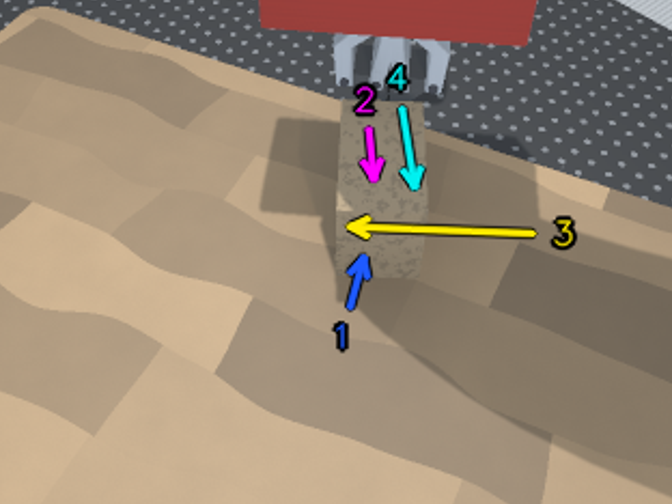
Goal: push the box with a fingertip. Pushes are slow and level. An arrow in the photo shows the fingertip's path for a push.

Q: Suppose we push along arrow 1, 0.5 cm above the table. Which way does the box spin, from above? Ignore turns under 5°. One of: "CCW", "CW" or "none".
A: none
